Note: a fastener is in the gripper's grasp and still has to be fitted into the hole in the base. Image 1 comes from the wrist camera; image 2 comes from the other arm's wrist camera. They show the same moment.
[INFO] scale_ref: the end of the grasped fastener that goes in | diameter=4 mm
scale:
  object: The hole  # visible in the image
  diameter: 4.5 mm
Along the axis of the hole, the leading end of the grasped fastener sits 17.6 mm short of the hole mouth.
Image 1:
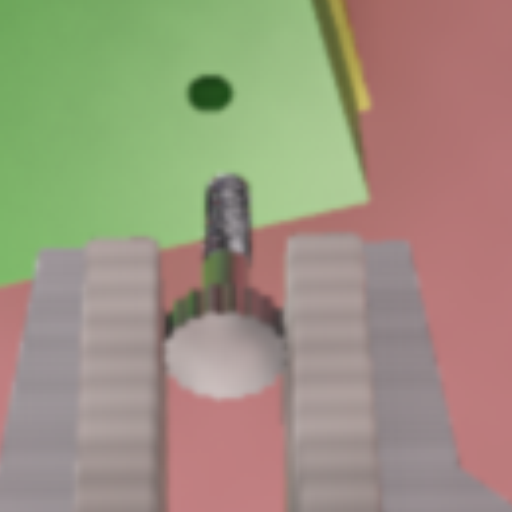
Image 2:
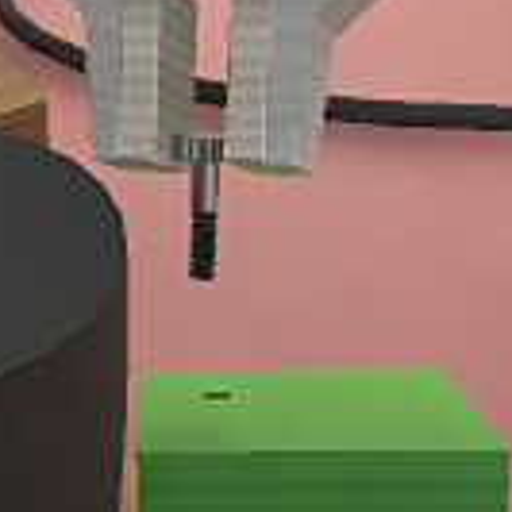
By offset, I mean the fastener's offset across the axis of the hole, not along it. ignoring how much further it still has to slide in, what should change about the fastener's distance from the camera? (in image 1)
make it farther
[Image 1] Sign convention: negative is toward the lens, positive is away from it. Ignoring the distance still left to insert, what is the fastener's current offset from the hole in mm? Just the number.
-3.0
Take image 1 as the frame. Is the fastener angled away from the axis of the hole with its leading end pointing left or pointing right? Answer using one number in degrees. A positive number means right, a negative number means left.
+1
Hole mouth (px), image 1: (210, 93)
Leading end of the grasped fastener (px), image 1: (228, 189)
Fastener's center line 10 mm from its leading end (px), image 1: (226, 269)
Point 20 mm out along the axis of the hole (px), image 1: (211, 235)
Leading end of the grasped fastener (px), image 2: (202, 278)
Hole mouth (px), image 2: (216, 395)
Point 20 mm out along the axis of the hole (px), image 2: (217, 259)
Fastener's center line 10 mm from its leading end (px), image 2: (204, 207)
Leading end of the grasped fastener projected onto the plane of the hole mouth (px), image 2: (201, 399)
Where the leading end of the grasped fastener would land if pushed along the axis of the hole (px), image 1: (225, 66)
